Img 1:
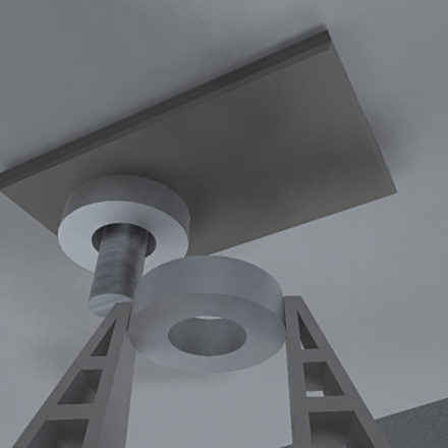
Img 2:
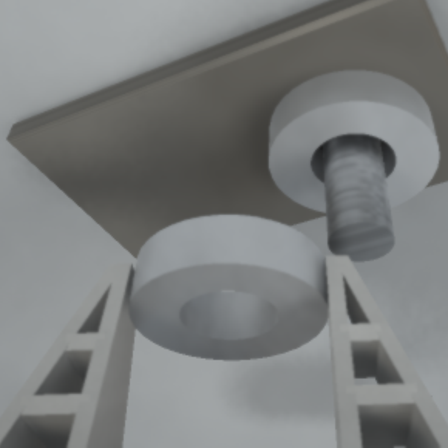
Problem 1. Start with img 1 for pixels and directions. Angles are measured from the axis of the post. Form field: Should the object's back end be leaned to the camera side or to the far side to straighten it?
The back end should be leaned 2° to the far side.
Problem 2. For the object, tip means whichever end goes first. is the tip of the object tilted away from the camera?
yes
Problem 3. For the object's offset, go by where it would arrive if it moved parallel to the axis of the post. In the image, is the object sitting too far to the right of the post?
Yes
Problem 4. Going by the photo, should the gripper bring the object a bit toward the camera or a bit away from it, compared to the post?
A bit away from the camera, 7.8 mm.
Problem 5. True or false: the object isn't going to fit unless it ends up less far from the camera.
False
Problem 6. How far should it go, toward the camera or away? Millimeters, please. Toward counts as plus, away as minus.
-7.8 mm
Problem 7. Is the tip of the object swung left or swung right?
It's swung right.
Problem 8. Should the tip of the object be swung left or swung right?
It should be swung left.
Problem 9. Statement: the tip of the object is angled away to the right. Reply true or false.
true
